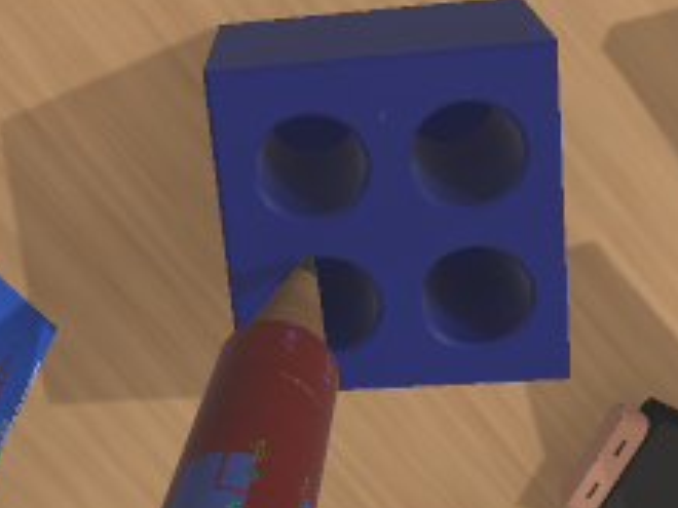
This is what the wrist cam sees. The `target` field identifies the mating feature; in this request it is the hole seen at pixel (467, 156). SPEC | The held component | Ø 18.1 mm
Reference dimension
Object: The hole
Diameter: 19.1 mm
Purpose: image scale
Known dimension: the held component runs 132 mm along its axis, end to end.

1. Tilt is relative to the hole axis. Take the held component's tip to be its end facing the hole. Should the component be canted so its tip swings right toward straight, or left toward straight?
Left

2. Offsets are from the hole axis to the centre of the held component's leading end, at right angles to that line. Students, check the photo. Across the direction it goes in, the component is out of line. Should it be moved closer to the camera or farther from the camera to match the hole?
Closer

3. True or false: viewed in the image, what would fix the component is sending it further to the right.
True
